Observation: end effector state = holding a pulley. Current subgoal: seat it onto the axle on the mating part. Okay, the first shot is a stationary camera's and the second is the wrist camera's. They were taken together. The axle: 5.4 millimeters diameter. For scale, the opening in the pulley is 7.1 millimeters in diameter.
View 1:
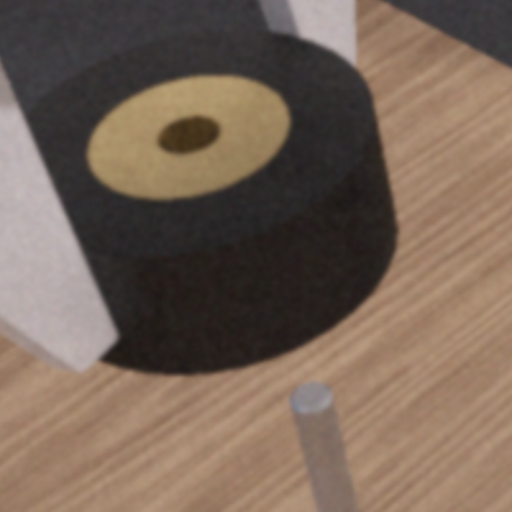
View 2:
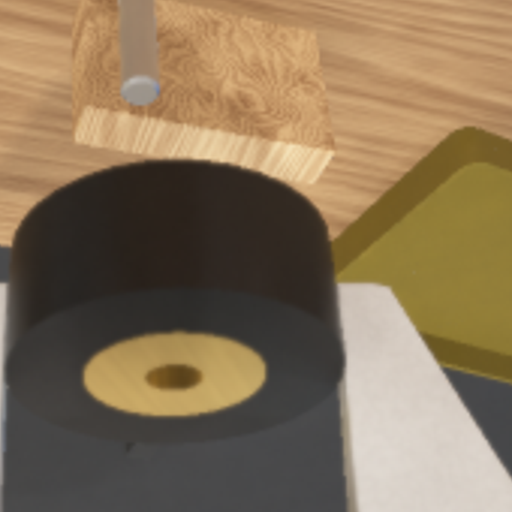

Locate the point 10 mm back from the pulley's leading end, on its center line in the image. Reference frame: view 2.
(172, 323)
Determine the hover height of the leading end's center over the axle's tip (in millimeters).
24
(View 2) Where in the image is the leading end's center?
(169, 256)
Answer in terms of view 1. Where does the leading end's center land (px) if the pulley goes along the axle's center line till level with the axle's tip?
(261, 398)
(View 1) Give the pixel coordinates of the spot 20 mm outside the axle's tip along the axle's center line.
(282, 275)
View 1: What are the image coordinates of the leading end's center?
(223, 257)
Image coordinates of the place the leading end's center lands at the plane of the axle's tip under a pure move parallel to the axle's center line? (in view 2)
(161, 120)
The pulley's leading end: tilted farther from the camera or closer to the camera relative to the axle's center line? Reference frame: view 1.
Closer
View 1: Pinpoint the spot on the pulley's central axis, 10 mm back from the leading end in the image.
(204, 189)
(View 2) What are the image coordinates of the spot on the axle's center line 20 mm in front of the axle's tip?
(145, 209)
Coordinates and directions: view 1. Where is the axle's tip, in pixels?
(310, 394)
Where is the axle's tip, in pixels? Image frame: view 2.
(140, 94)
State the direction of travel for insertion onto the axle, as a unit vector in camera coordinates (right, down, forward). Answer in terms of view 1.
[0.06, 0.74, 0.68]
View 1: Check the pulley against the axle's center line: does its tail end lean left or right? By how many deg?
1° left
